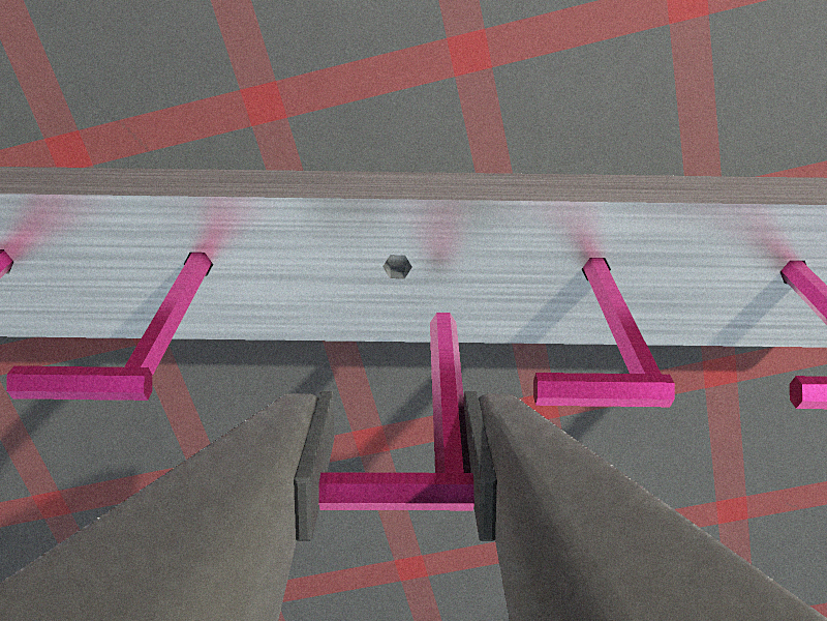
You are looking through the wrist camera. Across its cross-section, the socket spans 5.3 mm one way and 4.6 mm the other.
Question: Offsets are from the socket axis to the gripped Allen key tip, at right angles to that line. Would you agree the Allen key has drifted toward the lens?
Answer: No

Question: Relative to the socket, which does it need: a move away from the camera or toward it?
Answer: toward

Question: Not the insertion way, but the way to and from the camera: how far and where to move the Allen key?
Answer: 4.9 mm closer to the camera

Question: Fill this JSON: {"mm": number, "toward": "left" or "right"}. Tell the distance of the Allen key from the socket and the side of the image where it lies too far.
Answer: {"mm": 7.7, "toward": "right"}

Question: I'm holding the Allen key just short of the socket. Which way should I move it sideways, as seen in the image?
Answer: Left.
